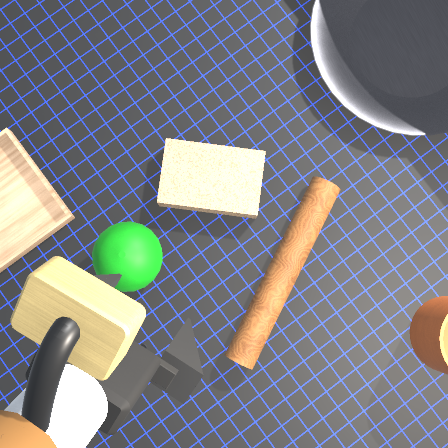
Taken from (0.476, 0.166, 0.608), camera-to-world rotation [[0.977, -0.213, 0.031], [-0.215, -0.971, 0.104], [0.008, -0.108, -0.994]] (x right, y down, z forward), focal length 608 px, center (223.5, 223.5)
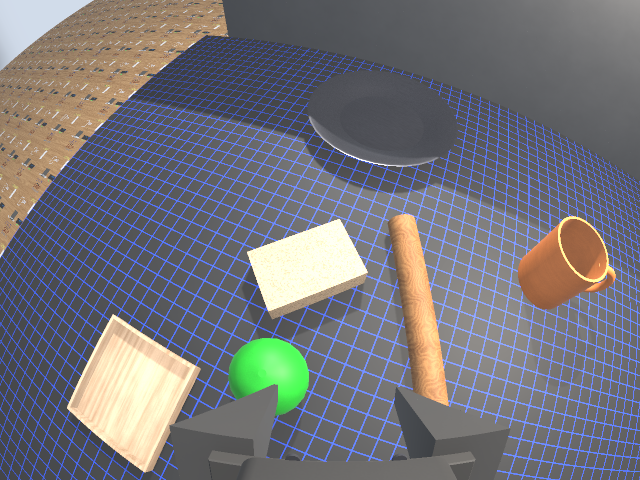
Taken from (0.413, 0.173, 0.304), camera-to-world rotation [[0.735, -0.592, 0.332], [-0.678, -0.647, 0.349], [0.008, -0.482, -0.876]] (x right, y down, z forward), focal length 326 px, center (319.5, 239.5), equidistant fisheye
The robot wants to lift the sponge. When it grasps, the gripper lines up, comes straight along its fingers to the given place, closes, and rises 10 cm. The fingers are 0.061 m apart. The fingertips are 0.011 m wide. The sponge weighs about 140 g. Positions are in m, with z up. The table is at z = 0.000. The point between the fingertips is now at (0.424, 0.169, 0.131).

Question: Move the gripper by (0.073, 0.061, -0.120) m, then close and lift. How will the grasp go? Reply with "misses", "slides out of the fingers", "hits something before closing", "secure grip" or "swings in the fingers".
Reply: hits something before closing
